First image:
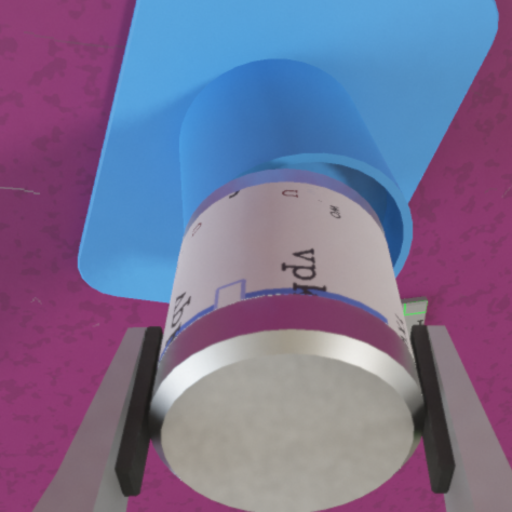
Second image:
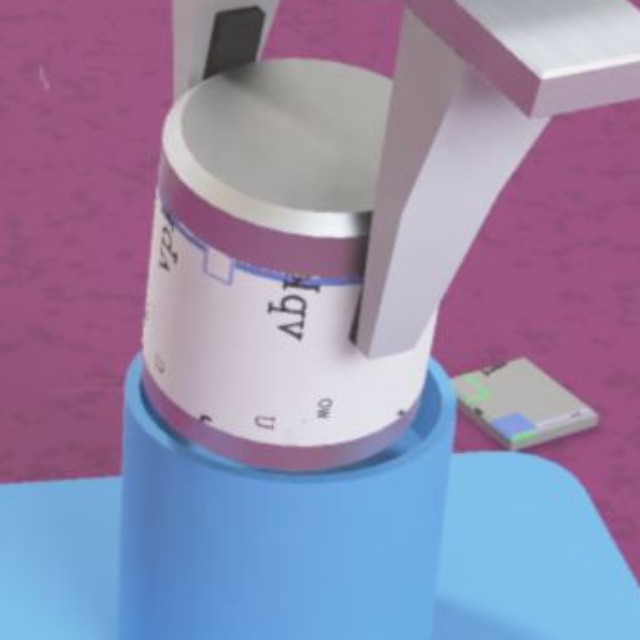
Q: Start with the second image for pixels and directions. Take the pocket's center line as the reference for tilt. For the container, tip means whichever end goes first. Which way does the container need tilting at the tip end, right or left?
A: Right

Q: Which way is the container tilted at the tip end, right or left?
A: Left

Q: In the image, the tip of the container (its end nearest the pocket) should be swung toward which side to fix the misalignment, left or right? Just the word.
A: right

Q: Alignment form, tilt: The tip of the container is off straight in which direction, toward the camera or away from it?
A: The tip is off straight by 8° away from the camera.

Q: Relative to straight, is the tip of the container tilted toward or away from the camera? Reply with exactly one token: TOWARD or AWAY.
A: AWAY

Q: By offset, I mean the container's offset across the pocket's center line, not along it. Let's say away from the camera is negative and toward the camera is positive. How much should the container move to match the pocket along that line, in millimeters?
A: -6.2 mm

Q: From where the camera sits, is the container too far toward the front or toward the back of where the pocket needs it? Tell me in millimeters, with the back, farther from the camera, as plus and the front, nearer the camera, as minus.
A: -6.2 mm

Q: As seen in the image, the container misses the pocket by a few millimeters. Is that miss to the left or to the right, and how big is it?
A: To the left, 1.5 mm

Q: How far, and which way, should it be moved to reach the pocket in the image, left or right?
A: 1.5 mm right

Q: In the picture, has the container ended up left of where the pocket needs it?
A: Yes
